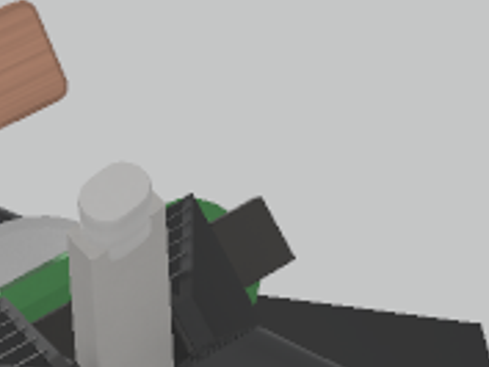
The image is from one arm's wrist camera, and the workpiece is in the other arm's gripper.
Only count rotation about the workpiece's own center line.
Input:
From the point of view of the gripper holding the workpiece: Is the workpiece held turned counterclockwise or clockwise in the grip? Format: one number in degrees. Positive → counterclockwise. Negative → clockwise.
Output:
-9

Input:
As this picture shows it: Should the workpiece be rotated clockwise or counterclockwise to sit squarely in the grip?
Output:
Clockwise

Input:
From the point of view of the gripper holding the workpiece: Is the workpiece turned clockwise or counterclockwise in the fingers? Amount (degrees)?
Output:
Clockwise, 9°

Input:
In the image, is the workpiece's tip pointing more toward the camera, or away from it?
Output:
Toward

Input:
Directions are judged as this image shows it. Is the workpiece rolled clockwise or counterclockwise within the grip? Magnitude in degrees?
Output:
Counterclockwise, 9°
